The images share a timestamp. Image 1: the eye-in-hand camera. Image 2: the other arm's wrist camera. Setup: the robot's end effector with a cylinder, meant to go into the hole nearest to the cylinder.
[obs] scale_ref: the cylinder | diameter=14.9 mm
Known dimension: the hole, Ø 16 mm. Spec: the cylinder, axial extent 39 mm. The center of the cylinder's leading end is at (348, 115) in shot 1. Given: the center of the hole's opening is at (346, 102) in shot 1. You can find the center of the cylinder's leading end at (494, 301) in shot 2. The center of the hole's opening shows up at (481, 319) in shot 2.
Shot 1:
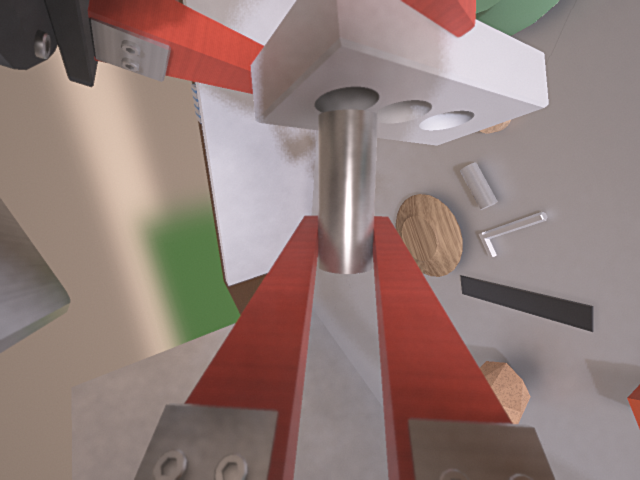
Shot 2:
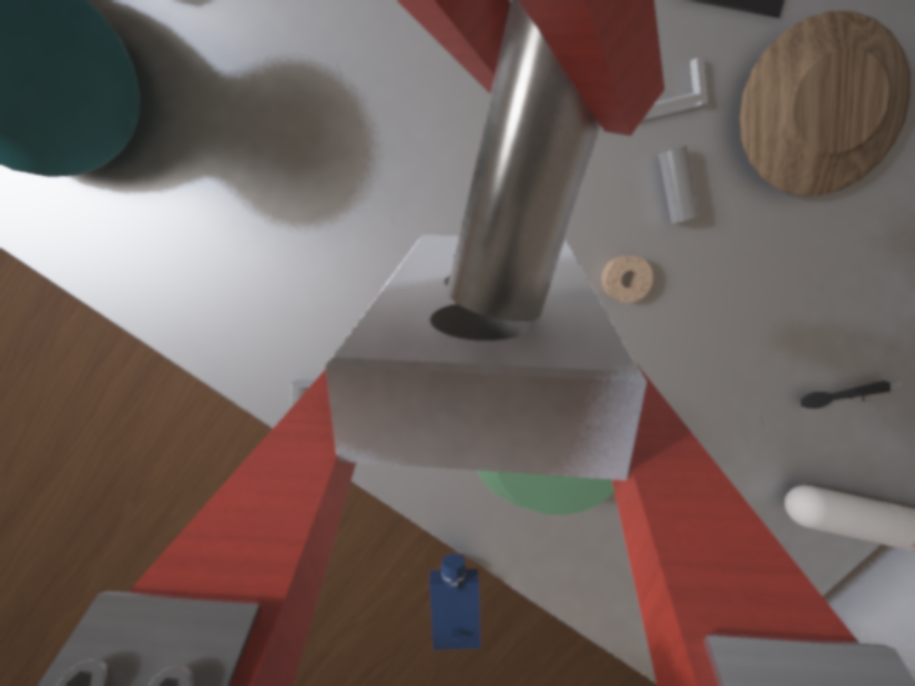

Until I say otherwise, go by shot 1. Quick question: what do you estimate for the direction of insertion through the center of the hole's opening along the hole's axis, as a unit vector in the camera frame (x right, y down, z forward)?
[-0.09, -1.00, 0.00]
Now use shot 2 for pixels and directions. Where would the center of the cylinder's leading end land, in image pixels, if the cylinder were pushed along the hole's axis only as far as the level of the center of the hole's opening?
(493, 316)
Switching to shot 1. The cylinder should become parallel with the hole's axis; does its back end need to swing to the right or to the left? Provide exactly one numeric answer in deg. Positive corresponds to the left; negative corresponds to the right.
-6
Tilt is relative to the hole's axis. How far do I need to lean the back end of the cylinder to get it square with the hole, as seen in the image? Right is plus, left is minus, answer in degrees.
6°
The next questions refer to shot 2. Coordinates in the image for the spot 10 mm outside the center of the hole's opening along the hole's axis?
(483, 254)
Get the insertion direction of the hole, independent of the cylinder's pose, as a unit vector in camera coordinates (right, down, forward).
[-0.01, 0.91, 0.42]
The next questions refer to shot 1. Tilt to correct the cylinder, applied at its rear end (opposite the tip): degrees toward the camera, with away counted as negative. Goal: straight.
10°
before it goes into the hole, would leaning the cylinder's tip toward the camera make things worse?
yes
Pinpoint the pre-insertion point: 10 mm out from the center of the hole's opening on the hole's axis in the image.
(350, 142)
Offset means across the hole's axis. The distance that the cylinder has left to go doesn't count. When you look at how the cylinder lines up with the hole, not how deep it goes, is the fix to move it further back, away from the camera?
No
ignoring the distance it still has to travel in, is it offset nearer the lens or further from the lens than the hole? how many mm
further from the lens, 2 mm
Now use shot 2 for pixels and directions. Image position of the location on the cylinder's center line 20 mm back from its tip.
(530, 165)
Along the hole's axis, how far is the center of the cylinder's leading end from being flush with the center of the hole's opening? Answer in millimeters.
2 mm
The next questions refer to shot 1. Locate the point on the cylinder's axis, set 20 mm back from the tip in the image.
(346, 195)
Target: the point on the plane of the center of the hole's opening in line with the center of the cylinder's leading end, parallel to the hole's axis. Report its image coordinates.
(347, 105)
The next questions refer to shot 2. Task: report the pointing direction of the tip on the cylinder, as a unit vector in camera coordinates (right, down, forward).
[-0.22, 0.89, 0.41]
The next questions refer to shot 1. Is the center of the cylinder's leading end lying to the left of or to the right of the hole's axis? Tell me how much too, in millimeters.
0 mm
